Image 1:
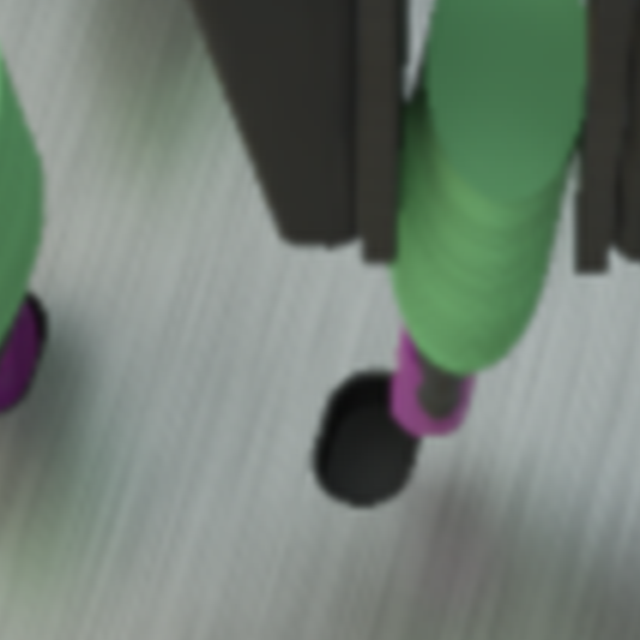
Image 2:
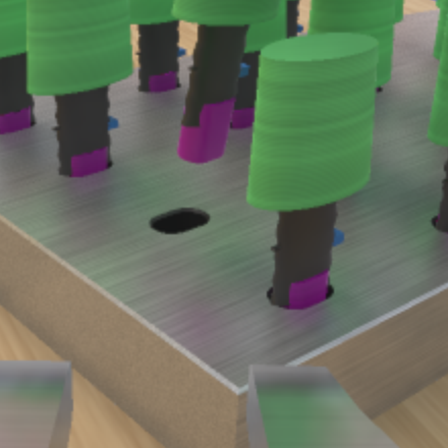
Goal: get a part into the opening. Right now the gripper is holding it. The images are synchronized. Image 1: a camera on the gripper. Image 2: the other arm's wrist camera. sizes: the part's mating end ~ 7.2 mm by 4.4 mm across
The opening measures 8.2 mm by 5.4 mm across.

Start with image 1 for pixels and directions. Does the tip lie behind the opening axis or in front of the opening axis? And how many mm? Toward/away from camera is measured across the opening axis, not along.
in front, 1.4 mm

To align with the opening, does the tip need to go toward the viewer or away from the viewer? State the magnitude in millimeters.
away, 1.4 mm

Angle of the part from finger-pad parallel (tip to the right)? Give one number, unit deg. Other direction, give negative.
-5.3

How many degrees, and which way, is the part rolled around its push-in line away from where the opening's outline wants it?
11.9° counterclockwise.

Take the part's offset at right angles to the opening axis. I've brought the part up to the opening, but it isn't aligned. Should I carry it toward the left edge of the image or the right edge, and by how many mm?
The left edge, 3.9 mm

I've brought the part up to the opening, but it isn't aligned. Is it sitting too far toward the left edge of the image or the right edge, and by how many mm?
The right edge, 3.9 mm

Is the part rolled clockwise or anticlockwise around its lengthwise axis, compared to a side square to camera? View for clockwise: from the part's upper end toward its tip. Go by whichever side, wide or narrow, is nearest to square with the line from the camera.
anticlockwise

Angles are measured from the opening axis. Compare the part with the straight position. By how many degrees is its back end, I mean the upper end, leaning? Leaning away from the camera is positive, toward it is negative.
+4.2°

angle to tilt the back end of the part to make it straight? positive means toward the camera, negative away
+4.2°

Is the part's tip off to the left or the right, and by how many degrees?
The left, 7.5°

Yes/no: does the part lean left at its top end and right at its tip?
no

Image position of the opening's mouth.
[369, 437]

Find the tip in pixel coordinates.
[431, 383]

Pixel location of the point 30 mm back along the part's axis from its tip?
[493, 116]

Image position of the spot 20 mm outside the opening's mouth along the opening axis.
[355, 307]

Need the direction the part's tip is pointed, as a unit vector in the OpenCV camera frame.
[-0.12, 0.45, 0.88]

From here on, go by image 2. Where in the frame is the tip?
[200, 154]

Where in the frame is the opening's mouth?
[179, 220]

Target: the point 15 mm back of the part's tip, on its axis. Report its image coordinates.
[221, 44]

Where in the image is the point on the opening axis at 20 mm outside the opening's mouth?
[181, 82]

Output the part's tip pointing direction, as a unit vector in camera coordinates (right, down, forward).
[-0.14, 0.77, 0.62]

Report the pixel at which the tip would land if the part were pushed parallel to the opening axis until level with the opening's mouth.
[198, 231]

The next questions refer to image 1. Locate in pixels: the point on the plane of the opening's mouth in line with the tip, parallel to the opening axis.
[436, 453]
